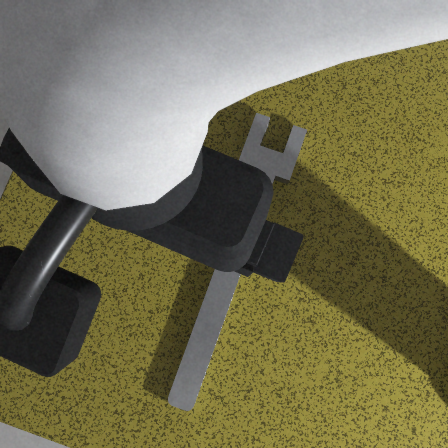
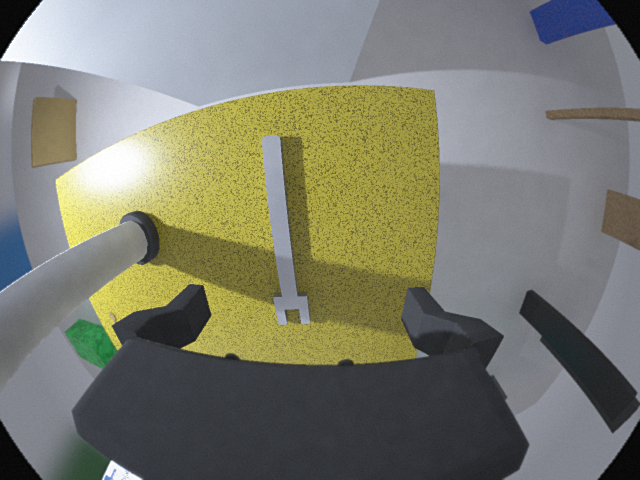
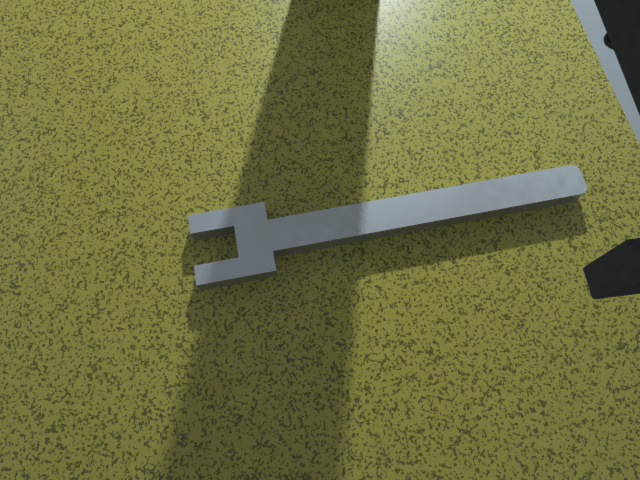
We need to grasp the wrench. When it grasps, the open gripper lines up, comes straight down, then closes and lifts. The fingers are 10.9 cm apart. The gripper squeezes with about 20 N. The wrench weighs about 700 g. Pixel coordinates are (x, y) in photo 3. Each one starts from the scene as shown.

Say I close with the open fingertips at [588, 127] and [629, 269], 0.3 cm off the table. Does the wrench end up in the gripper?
No.

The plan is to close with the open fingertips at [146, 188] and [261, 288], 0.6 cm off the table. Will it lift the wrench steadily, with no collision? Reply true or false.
false

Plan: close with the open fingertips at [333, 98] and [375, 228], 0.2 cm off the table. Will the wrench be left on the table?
Yes.
